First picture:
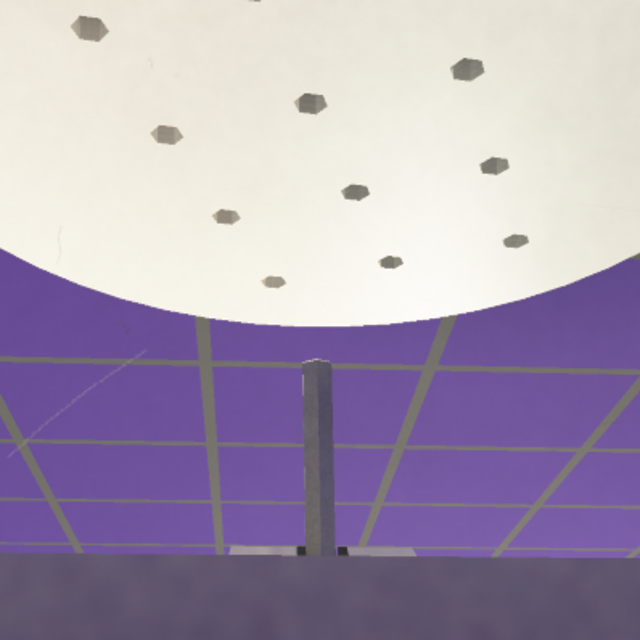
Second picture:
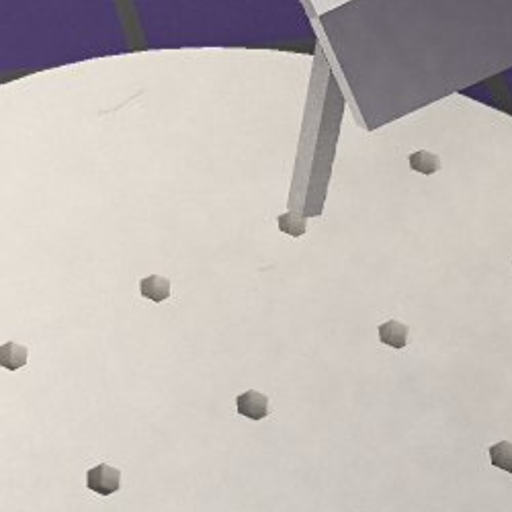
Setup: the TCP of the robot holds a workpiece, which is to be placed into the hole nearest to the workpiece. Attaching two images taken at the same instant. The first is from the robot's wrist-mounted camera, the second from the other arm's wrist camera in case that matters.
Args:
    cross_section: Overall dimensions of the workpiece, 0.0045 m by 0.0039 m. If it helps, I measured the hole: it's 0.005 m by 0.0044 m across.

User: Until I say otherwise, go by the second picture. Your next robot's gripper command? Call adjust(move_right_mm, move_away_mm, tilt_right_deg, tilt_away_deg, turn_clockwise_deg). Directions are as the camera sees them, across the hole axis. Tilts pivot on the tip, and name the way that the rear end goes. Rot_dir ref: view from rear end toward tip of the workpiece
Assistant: adjust(0.0, 0.7, 2, 2, -19)
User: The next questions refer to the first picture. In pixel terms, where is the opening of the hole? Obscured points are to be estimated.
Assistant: (310, 103)
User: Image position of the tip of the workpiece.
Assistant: (316, 364)
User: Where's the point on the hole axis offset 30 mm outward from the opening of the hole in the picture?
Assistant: (312, 296)
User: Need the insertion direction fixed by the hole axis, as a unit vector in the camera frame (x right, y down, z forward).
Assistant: [-0.01, -0.97, 0.23]
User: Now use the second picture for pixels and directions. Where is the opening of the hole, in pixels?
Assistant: (253, 404)
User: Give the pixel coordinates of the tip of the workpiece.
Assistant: (305, 205)
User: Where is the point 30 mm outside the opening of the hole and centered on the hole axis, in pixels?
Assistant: (292, 257)
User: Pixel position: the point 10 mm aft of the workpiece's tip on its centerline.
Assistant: (317, 145)
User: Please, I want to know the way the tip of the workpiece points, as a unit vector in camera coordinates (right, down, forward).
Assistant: [0.07, 0.56, 0.83]
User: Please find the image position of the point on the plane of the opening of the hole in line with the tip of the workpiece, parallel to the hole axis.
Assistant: (252, 408)
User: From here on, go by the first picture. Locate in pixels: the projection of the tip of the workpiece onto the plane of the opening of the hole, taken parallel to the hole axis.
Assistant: (314, 105)
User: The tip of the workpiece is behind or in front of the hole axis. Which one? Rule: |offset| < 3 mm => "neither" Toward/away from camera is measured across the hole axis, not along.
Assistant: neither
